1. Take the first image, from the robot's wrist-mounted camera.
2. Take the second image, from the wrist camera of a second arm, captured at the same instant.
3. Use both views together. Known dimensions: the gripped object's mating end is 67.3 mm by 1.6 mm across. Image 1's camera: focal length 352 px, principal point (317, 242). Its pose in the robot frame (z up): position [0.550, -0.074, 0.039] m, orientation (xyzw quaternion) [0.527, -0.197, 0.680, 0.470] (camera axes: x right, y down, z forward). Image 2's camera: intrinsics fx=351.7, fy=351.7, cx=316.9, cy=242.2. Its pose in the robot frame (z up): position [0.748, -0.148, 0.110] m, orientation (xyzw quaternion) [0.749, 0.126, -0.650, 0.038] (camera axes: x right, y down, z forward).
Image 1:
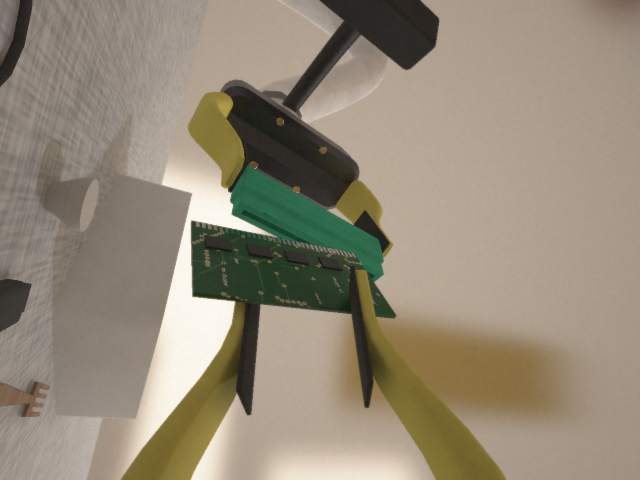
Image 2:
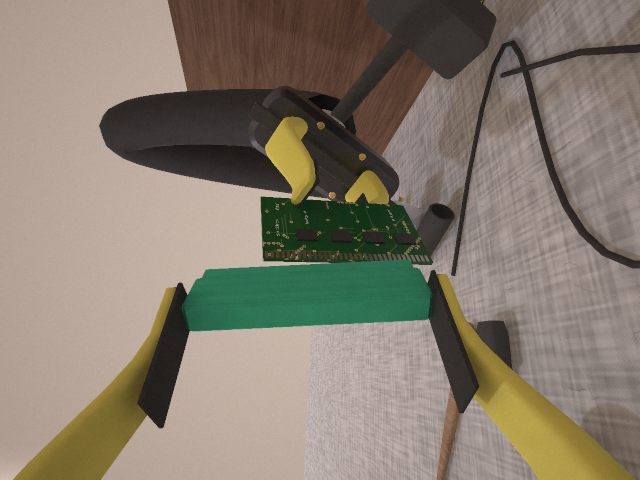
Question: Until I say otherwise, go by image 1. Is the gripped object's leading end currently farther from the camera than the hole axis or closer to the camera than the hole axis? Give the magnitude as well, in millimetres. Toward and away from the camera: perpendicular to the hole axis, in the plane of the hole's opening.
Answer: closer, 10.1 mm
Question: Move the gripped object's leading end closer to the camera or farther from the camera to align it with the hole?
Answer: farther
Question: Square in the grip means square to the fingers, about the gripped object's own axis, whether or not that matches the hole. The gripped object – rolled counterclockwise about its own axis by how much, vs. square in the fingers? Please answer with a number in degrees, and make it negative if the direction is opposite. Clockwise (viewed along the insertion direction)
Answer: -26
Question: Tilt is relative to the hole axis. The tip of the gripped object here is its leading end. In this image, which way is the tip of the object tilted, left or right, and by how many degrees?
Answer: Left, 14 degrees
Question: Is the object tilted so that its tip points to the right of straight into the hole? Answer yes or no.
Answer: no
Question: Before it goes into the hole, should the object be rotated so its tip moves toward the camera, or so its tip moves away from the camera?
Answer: It should be rotated so its tip moves toward the camera.
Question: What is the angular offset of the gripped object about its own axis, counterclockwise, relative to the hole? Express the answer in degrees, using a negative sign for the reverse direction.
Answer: 11
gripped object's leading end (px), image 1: (281, 239)
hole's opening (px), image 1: (314, 247)
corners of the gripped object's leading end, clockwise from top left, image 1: (195, 220), (351, 252), (350, 255), (194, 224)
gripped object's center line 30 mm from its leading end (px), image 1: (301, 290)
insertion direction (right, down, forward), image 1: [-0.05, -0.69, 0.72]
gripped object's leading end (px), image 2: (352, 262)
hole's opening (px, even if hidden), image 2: (308, 273)
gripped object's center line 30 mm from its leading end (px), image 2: (338, 213)
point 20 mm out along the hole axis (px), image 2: (308, 247)
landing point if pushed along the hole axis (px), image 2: (354, 269)
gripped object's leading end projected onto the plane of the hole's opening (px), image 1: (281, 230)
